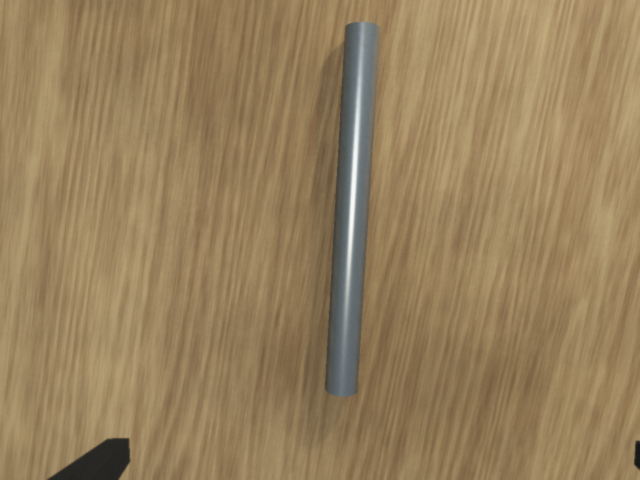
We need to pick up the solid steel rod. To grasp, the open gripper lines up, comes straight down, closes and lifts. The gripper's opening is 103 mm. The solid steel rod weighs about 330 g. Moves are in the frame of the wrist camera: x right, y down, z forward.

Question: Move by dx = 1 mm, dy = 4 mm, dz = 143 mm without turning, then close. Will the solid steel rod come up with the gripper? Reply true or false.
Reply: false
